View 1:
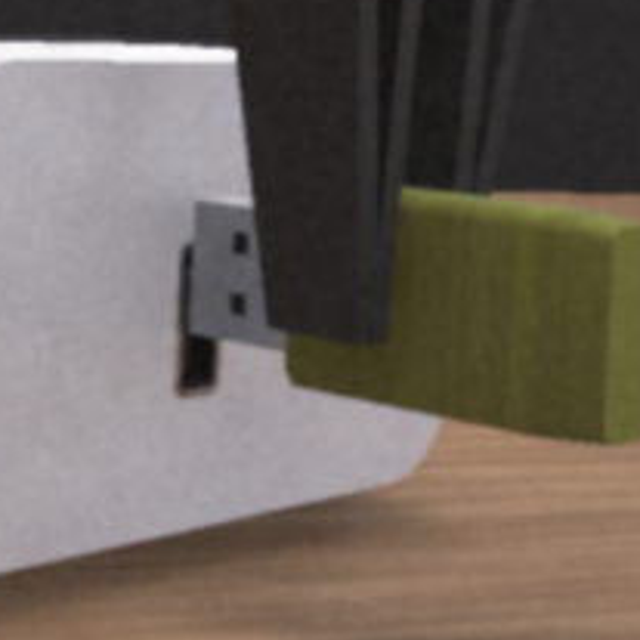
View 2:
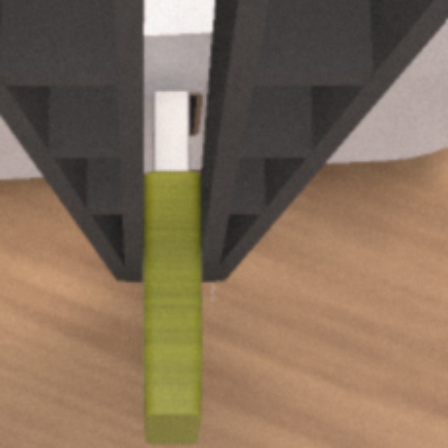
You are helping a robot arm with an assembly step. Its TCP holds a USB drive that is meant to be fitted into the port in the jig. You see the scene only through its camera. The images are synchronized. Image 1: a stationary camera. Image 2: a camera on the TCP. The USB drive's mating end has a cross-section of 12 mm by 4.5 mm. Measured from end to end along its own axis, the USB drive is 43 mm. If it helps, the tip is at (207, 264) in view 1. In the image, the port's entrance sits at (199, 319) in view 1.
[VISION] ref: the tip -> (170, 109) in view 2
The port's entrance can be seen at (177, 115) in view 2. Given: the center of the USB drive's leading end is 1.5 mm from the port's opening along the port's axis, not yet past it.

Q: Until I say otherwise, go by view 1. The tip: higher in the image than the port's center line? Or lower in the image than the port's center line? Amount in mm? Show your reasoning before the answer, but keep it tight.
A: Tip at (207, 264), port at (199, 319)
Gap along the axis ≈ 1.5 mm
Pushed straight in, it lands at (194, 262)
Its miss has a component of 55.6 px toward the top of the picture
Scale that way ≈ 11.27 px/mm
Offset = 55.6 / 11.27 = 4.9 mm
Final answer: 4.9 mm higher
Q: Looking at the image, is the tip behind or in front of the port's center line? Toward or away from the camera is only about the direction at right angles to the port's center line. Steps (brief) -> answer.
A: View 1: tip at (207, 264), port at (199, 319)
View 2: tip at (170, 109), port at (177, 115)
Let g be the gap along the axis, d the offset away from view 1's camera, and s the offset downward in view 1
s ≈ -4.9 mm
In view 1 it looks -0.1 mm out along the axis: 0.79 g + 0.62 d + 0.01 s = -0.1
In view 2 it looks -0.8 mm across the axis (right is positive): 0.97 d - 0.23 s = -0.8
Solving: g = 1.5 mm, d = -2.0 mm
Final answer: In front
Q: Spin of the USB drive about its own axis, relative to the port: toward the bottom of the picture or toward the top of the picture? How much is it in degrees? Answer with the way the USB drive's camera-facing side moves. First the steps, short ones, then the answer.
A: Across its tip, its midline runs from (204, 331) to (210, 196)
Matched to the port, that would run from (204, 331) to (211, 196)
So it's rolled about 1° toward the bottom of the picture
Final answer: 1 deg down
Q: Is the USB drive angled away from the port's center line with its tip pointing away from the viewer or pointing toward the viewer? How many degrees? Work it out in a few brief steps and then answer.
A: Tip at (207, 264)
30 mm back along its center line: (490, 310)
If it were straight, that would be at (502, 309)
The difference has a component of 11.1 px toward the viewer
At about 6.65 px/mm, that's 11.1 / 6.65 = 1.7 mm
Its tail end leans asin(1.7 / 30) = 3° that way, so its tip points away from the viewer
Final answer: 3 deg away
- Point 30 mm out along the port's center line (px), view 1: (489, 370)
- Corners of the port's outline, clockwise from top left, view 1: (185, 251), (220, 248), (213, 386), (178, 391)
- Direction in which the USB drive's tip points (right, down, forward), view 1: [-0.69, -0.05, 0.72]
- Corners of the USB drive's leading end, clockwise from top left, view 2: (153, 89), (188, 89), (186, 128), (152, 128)
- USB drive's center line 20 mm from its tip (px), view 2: (171, 254)
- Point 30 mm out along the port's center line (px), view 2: (192, 329)
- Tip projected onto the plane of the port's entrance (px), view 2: (169, 99)
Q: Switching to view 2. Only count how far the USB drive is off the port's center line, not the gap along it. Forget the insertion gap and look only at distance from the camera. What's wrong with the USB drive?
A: Too close to the camera.
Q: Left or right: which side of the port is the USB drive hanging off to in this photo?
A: left
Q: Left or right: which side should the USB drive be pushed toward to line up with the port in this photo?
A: right
